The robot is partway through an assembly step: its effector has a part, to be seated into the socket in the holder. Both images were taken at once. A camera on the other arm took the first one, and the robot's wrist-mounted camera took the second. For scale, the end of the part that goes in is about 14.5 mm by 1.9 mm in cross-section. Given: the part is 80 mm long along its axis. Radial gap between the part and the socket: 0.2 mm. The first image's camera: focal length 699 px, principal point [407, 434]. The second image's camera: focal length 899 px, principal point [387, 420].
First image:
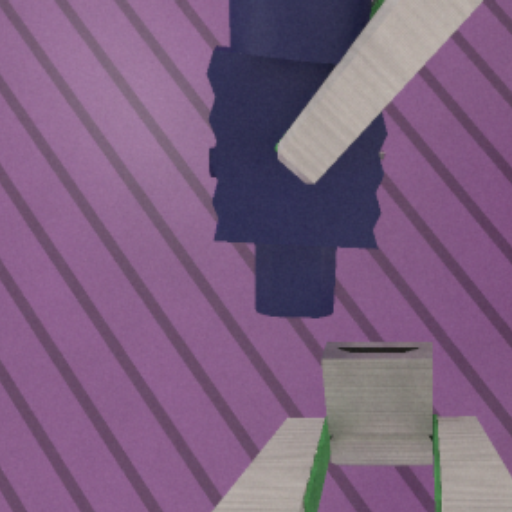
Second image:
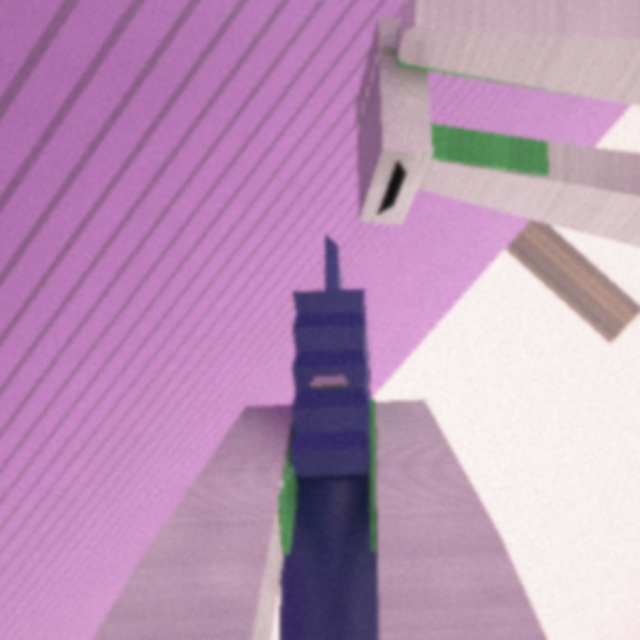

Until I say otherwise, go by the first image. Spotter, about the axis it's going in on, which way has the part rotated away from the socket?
Counterclockwise
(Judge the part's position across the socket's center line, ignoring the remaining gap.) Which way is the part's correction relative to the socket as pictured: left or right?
Right
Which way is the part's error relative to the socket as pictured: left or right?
Left
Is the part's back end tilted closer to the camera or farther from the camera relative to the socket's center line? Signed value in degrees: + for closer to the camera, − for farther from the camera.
0
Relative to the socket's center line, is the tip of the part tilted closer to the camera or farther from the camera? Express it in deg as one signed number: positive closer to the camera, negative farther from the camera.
0
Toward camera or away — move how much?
9.1 mm toward the camera.
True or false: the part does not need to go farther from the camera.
True
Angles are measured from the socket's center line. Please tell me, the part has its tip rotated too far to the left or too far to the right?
Too far to the left.
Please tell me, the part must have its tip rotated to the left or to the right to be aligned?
To the right.
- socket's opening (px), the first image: [378, 350]
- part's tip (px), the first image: [295, 315]
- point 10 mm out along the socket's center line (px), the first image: [375, 297]
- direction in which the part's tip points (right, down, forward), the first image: [-0.10, 0.85, 0.52]
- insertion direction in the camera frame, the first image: [0.02, 0.84, 0.54]
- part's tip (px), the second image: [334, 259]
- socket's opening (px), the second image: [393, 189]
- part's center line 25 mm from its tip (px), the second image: [335, 396]
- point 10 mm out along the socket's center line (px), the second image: [395, 248]
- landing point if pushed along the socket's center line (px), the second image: [333, 238]
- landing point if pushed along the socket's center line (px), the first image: [297, 334]
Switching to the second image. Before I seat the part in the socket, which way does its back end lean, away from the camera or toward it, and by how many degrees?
Toward the camera, by 7 degrees.
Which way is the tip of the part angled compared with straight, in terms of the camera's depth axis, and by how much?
Away from the camera, 7°
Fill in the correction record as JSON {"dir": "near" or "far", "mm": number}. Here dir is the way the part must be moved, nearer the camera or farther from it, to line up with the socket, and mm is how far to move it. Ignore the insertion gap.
{"dir": "near", "mm": 14.4}
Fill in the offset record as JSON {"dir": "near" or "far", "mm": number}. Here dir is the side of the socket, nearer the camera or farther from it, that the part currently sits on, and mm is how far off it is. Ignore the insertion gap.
{"dir": "far", "mm": 14.4}
